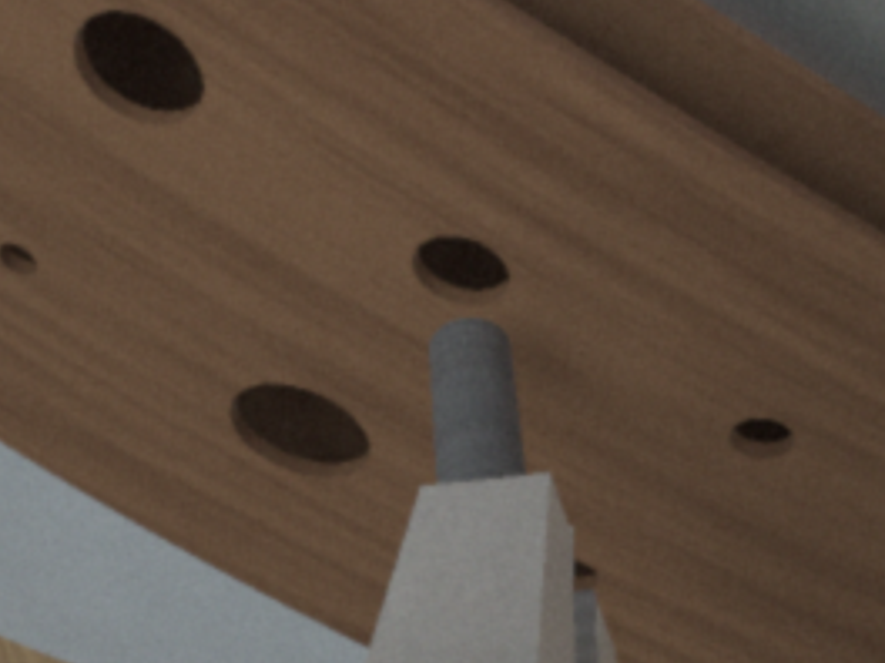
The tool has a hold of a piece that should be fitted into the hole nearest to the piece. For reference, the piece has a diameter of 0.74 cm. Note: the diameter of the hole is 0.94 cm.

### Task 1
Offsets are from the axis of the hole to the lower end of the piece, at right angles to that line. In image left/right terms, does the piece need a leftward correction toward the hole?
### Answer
Yes
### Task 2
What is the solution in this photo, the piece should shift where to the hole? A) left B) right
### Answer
A
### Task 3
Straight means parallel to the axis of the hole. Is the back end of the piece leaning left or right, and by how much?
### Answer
Right, 14°
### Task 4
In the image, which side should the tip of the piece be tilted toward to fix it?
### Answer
Right
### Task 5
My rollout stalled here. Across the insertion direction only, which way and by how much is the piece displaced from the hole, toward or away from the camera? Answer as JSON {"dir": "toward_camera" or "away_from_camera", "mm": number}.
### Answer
{"dir": "away_from_camera", "mm": 1.6}
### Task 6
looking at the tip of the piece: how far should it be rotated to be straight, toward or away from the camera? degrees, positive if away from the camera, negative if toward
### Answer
-10°
